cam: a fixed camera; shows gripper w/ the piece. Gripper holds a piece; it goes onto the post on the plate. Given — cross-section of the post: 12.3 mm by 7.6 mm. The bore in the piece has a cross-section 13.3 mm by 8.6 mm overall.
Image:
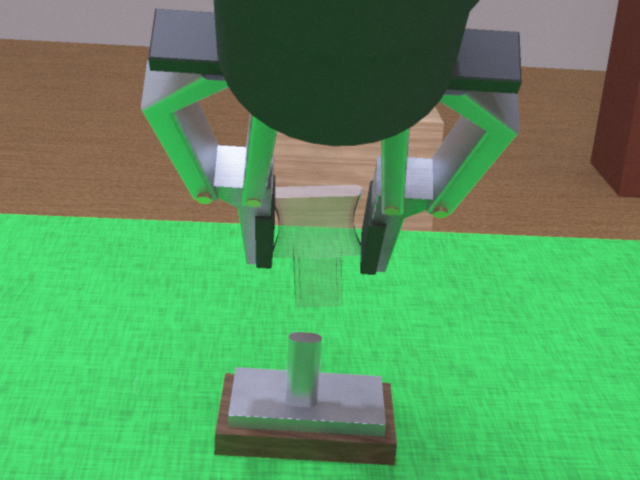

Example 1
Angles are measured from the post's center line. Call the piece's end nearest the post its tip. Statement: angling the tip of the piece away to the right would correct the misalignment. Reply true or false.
false

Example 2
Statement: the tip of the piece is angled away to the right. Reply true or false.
true

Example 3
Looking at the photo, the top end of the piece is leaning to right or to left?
left

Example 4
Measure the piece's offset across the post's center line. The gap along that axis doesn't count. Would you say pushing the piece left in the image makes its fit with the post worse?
No
